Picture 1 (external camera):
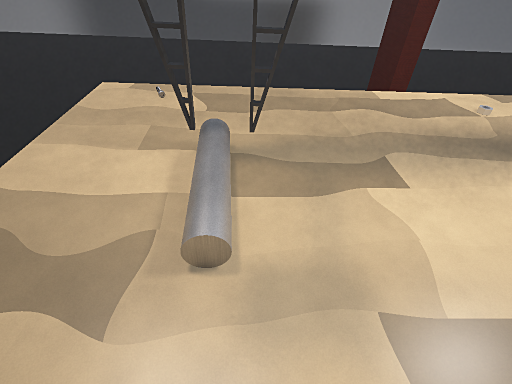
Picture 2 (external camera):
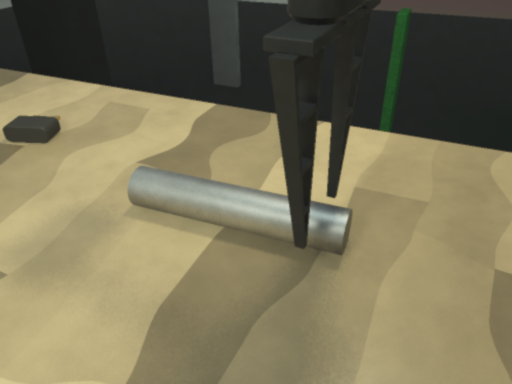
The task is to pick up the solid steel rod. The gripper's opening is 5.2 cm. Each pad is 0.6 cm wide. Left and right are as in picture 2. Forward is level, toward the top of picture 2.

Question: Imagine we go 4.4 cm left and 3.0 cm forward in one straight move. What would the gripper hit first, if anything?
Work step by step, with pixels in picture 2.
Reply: Path of the gripper's tip: (317, 218) to (247, 193)
Height above the table: 2.7 cm to 2.7 cm
Nothing is in the way.
Answer: Nothing
